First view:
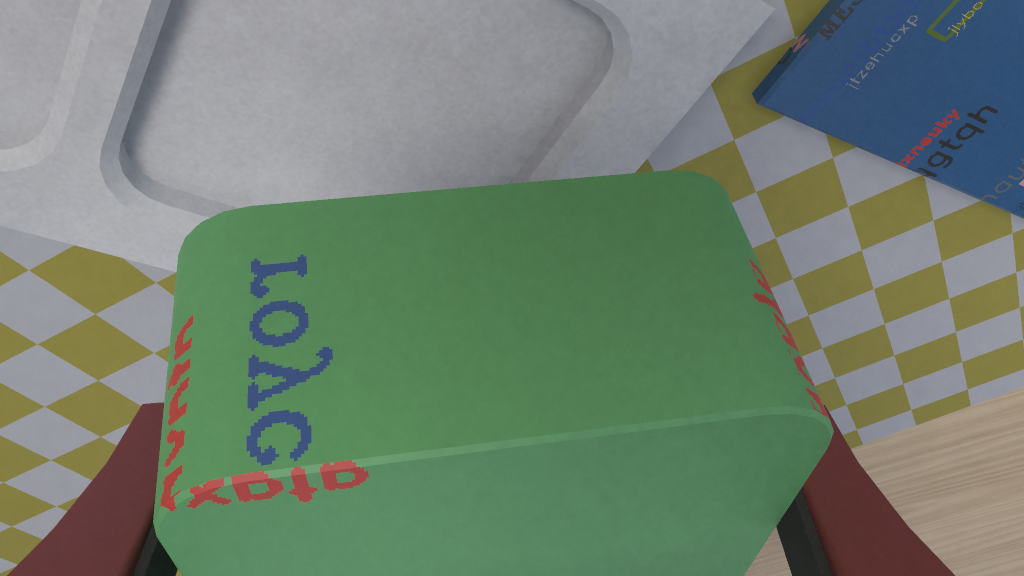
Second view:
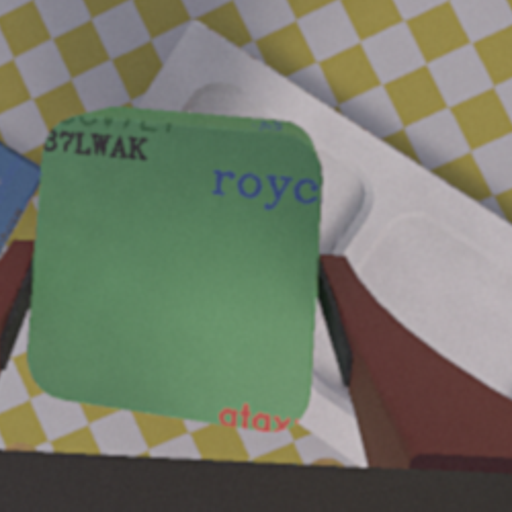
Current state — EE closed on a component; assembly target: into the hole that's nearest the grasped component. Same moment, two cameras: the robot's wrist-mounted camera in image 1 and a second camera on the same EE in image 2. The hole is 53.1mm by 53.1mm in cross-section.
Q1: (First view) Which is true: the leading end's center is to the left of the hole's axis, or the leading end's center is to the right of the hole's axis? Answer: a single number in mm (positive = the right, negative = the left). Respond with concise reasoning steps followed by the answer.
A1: Leading end at [465, 353], hole at [364, 121]
Gap along the axis ≈ 35.9 mm
Pushed straight in, it lands at [439, 148]
Its miss has a component of 72.1 px to the right
Scale that way ≈ 7.45 px/mm
Offset = 72.1 / 7.45 = 9.7 mm
Final answer: +9.7

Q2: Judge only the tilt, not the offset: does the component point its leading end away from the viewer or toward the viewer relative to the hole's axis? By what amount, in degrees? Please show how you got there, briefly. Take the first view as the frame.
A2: Leading end at [465, 353]
20 mm back along its center line: [493, 522]
If it were straight, that would be at [486, 518]
The difference has a component of 5.2 px away from the viewer
At about 4.93 px/mm, that's 5.2 / 4.93 = 1.1 mm
Its tail end leans asin(1.1 / 20) = 3° that way, so its leading end points toward the viewer
Final answer: toward, 3 degrees

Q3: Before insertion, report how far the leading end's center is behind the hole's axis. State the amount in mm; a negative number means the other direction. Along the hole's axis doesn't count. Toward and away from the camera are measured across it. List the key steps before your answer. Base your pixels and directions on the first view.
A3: The first view: leading end at [465, 353], hole at [364, 121]
The second view: leading end at [190, 231], hole at [239, 213]
Let g be the gap along the axis, d the offset away from the first view's camera, and s the offset to the right in the first view
s ≈ 9.7 mm
In the first view it looks 25.4 mm out along the axis: 0.6 g + 0.8 d - 0.05 s = 25.4
In the second view it looks 5.5 mm out along the axis: 0.28 g - 0.96 d + 0.08 s = 5.5
Solving: g = 35.8 mm, d = 5.5 mm
Final answer: +5.5

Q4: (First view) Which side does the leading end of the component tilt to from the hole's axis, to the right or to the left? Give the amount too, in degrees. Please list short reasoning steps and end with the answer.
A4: Leading end at [465, 353]
20 mm back along its center line: [493, 522]
If it were straight, that would be at [486, 518]
The difference has a component of 6.6 px to the right
At about 10.4 px/mm, that's 6.6 / 10.4 = 0.6 mm
Its tail end leans asin(0.6 / 20) = 2° that way, so its leading end points to the left
Final answer: left, 2 degrees

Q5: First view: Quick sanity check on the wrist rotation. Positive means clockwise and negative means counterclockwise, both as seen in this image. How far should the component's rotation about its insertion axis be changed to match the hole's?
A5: 29°

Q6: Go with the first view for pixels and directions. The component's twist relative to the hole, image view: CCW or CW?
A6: CCW

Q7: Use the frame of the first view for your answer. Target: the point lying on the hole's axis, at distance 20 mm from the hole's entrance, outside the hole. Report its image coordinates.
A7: [368, 226]

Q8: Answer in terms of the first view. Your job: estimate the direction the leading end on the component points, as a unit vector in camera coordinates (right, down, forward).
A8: [-0.17, -0.77, 0.62]

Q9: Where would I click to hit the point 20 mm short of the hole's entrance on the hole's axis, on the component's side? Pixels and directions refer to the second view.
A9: [236, 236]

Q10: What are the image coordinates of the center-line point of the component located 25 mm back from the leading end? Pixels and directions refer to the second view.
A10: [171, 267]

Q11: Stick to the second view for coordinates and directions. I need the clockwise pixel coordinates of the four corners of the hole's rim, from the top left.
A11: [210, 77], [378, 187], [269, 350], [108, 236]

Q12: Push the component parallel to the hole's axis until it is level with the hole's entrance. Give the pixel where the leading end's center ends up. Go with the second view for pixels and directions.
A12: [205, 190]

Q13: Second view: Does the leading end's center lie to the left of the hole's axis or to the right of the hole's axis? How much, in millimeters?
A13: left, 10.5 mm
